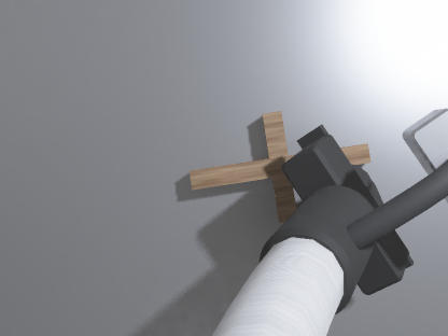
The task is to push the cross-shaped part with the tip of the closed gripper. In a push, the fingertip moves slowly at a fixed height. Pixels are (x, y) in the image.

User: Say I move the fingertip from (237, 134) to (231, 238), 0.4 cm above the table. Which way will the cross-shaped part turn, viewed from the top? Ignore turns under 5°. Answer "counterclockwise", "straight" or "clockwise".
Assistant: counterclockwise
